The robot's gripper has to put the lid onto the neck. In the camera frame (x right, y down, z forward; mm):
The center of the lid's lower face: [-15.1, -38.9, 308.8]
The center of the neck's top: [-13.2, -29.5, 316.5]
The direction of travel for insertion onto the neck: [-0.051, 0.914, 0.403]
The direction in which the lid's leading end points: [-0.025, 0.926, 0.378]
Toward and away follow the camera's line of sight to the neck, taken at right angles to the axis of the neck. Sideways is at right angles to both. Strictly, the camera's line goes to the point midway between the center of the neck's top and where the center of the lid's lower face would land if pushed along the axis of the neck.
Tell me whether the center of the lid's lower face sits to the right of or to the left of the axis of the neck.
Left
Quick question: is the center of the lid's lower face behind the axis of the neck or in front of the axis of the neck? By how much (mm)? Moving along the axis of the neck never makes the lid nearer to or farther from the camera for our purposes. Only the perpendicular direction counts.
3.2 mm in front
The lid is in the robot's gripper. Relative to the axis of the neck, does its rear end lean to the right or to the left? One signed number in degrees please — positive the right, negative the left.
-1
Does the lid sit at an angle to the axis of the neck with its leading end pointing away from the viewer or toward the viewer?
Toward
